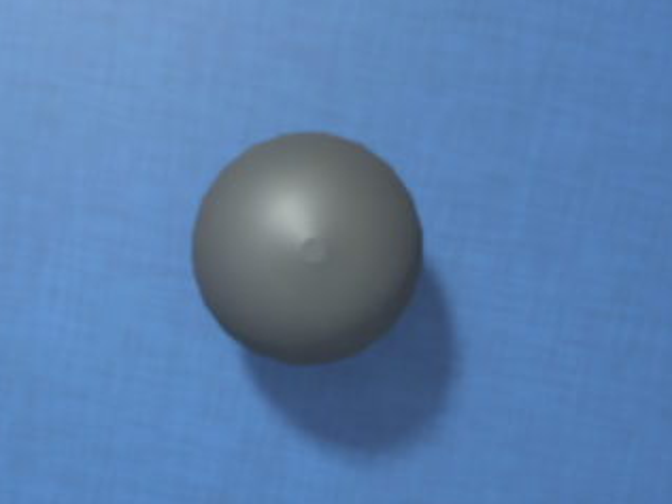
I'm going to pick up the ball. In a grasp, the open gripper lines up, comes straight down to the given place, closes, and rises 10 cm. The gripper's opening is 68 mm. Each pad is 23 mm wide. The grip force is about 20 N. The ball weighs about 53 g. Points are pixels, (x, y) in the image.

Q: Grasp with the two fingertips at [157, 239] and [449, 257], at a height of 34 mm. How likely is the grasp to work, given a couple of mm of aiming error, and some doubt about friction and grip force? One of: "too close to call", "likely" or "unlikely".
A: likely
